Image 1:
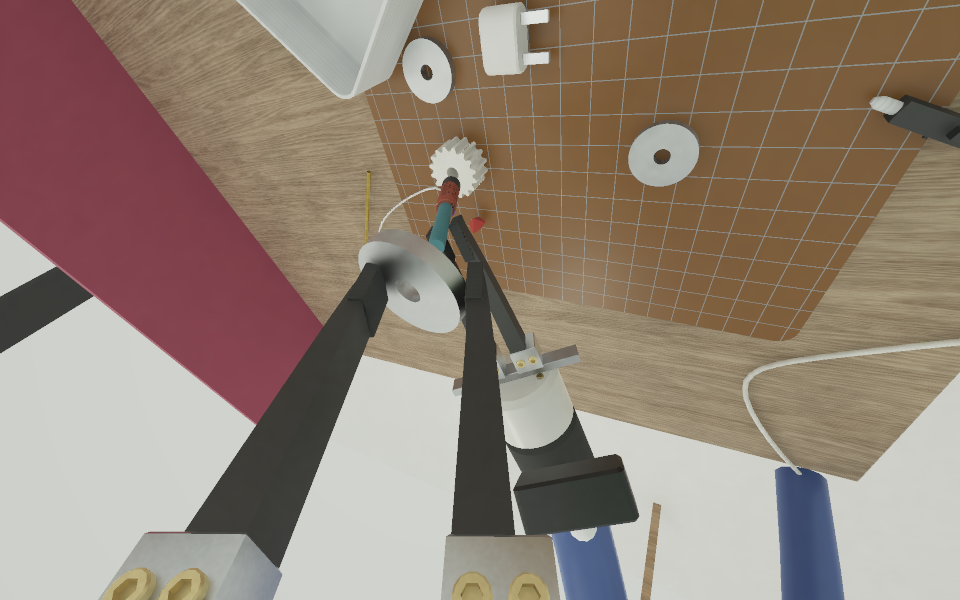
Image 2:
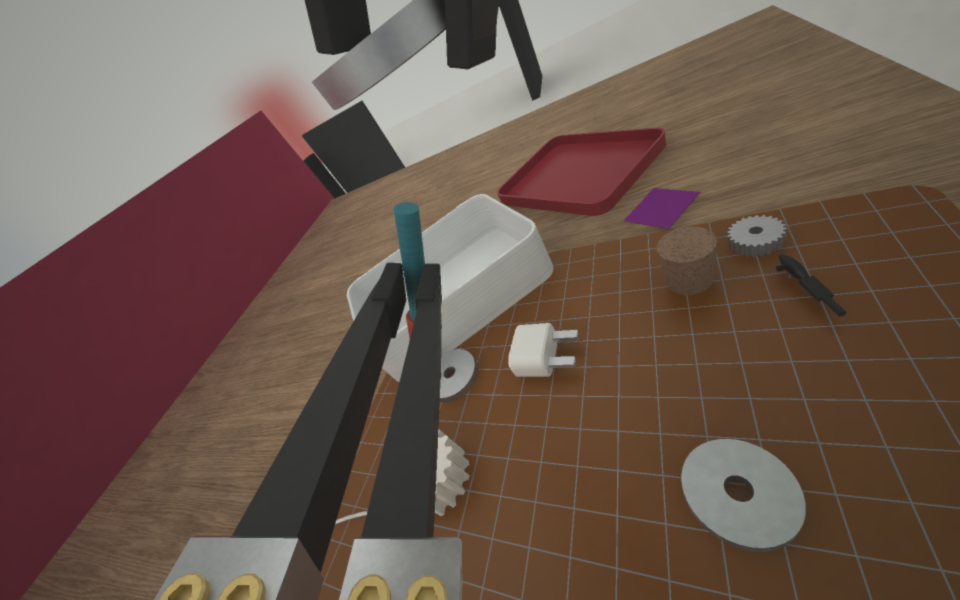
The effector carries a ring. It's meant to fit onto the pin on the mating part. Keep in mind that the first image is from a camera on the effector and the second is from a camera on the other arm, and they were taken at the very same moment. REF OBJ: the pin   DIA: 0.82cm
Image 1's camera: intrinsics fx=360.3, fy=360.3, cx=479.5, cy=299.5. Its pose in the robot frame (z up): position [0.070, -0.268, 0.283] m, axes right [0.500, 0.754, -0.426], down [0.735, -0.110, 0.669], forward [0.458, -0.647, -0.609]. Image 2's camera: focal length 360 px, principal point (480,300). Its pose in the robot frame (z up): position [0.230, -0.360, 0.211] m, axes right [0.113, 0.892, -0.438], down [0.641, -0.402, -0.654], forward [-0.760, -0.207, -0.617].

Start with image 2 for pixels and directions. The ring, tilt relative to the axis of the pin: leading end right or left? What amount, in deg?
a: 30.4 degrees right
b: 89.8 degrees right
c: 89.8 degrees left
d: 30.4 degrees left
a

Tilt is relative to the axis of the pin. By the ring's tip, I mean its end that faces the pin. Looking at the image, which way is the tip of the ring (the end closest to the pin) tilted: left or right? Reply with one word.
right

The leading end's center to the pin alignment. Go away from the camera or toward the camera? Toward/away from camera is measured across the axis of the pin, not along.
toward

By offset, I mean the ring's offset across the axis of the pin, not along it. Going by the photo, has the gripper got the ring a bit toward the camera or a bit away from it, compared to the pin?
A bit away from the camera, 7 mm.

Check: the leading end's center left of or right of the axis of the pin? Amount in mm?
right, 3 mm

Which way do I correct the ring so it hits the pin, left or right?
left
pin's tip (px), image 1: (436,247)
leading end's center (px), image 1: (419,278)
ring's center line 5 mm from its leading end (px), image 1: (411,286)
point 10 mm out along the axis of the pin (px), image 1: (433,257)
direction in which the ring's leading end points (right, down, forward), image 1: [0.48, -0.68, 0.56]
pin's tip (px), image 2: (406,208)
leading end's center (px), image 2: (399,58)
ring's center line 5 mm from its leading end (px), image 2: (386,38)
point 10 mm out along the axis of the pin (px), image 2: (402,178)
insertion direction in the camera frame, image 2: [-0.02, 0.73, 0.68]
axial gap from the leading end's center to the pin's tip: 40 mm
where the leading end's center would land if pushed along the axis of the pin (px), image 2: (415,197)
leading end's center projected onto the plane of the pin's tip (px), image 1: (432,233)

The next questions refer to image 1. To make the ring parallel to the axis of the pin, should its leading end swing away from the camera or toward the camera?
away

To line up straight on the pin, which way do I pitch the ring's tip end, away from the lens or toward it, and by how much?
Away from the lens, 22.3°

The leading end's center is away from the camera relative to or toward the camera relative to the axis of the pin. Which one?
toward
